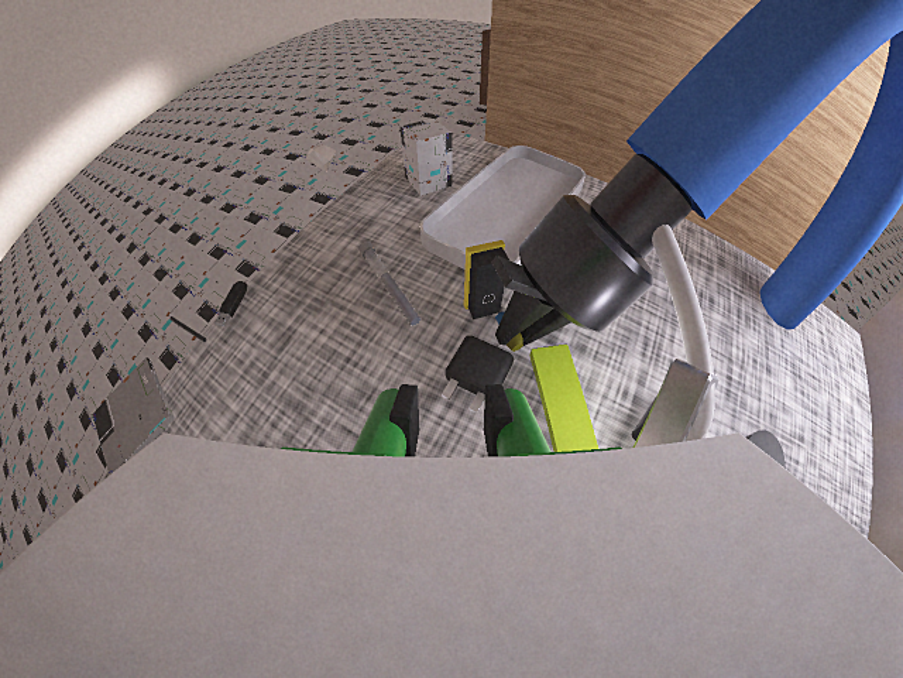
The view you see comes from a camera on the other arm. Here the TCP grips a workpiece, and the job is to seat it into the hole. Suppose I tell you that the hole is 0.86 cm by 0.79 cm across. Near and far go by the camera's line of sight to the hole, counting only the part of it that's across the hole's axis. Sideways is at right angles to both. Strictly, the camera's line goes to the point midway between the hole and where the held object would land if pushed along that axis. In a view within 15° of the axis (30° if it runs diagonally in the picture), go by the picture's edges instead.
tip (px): (501, 314)
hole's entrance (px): (488, 298)
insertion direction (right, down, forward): [-0.31, -0.82, 0.49]
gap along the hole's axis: 17.2 mm
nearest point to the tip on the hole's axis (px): (496, 316)
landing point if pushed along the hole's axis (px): (493, 297)

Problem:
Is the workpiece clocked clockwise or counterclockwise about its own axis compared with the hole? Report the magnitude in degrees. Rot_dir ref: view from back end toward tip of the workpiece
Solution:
Unclear from this view: probably between 88 degrees clockwise and 30 degrees clockwise. A closer look or another angle would help.
